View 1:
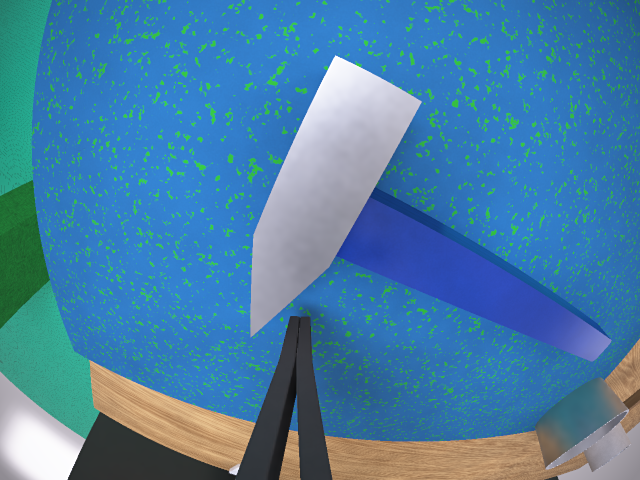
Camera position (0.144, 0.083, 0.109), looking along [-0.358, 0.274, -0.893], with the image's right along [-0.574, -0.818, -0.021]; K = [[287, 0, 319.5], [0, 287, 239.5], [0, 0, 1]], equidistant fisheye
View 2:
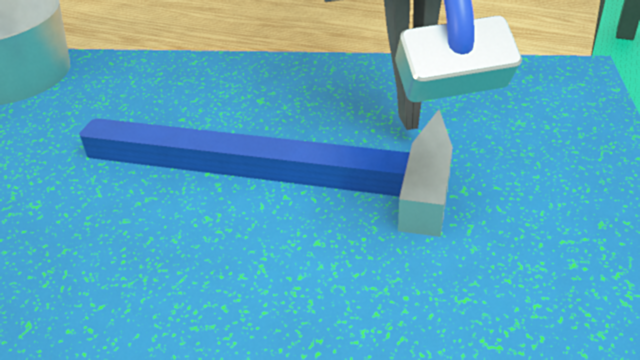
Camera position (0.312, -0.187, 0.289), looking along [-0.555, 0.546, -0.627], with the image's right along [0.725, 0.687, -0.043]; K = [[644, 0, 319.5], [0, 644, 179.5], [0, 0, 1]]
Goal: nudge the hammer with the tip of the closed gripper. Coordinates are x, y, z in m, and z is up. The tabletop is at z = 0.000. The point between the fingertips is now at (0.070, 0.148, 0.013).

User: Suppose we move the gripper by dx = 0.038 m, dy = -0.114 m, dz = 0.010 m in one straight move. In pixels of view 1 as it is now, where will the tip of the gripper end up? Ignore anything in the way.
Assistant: (505, 127)

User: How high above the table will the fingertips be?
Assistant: 0.022 m

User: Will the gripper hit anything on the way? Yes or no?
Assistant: Yes

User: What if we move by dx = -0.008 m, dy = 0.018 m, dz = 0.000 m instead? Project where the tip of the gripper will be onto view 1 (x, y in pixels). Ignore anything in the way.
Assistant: (282, 354)

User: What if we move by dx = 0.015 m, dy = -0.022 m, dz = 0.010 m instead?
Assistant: (321, 305)

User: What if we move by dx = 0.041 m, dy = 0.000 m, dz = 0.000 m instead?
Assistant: (242, 273)

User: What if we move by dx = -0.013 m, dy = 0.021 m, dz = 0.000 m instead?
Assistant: (284, 361)
